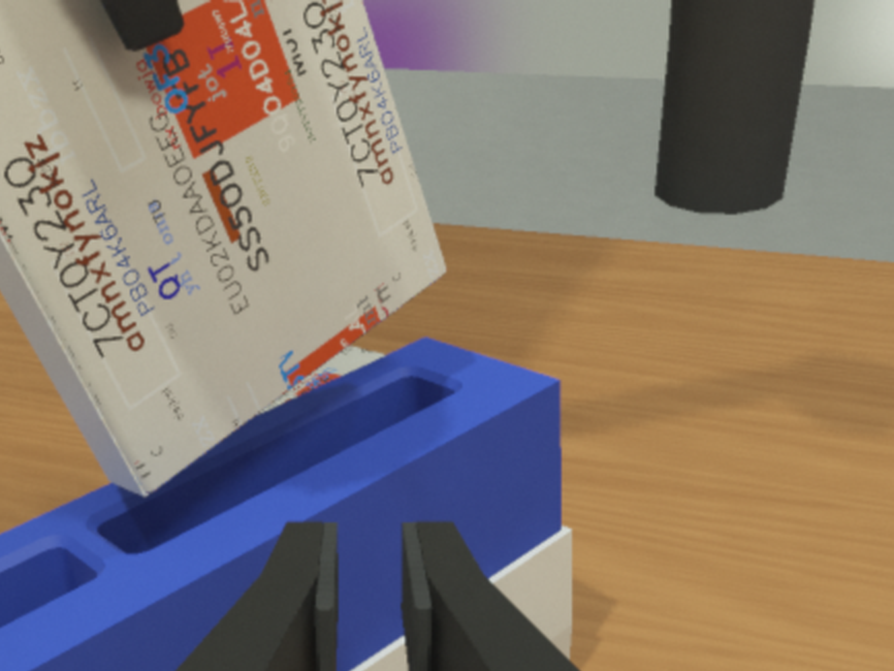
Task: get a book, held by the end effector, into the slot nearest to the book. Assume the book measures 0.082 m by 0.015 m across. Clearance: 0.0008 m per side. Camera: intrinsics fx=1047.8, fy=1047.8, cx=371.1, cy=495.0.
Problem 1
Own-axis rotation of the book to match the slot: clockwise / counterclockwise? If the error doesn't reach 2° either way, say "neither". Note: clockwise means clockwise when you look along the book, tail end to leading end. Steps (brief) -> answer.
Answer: Across its leading end, its midline runs from (127, 488) to (425, 268)
Matched to the slot, that would run from (125, 486) to (428, 269)
So it's rolled about 1° counterclockwise
Answer: neither
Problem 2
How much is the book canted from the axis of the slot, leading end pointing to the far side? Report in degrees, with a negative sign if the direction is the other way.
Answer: +1
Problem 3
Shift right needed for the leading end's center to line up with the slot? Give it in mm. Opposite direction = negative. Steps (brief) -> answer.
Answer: Leading end at (289, 368), slot at (289, 447)
Gap along the axis ≈ 16.6 mm
Pushed straight in, it lands at (301, 442)
Its miss has a component of 12.8 px right
Scale that way ≈ 4.89 px/mm
Offset = 12.8 / 4.89 = 2.6 mm
Answer: -2.6
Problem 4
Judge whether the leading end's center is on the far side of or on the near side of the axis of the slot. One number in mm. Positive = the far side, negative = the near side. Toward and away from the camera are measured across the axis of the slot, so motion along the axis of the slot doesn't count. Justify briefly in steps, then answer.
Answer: Leading end at (289, 368), slot at (289, 447)
Gap along the axis ≈ 16.6 mm
Pushed straight in, it lands at (301, 442)
Its miss has a component of 3.3 px to the far side
Scale that way ≈ 2.27 px/mm
Offset = 3.3 / 2.27 = 1.5 mm
Answer: +1.5
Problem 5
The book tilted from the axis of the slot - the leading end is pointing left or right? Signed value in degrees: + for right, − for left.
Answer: +13
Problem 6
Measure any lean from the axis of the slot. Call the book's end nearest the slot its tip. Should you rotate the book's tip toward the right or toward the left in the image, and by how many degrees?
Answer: Toward the left, 13°
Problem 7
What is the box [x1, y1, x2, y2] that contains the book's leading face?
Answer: [109, 266, 449, 496]
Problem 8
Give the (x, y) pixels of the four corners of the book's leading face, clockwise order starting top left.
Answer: (109, 479), (403, 266), (449, 270), (147, 496)
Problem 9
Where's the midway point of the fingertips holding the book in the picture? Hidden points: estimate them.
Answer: (149, 31)
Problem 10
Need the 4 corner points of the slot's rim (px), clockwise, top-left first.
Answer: (88, 520), (408, 367), (460, 385), (134, 552)
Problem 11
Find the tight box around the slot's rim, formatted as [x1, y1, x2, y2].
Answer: [88, 367, 460, 552]
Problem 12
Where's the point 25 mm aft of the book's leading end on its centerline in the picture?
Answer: (240, 253)
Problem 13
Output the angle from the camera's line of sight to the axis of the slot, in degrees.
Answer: 62
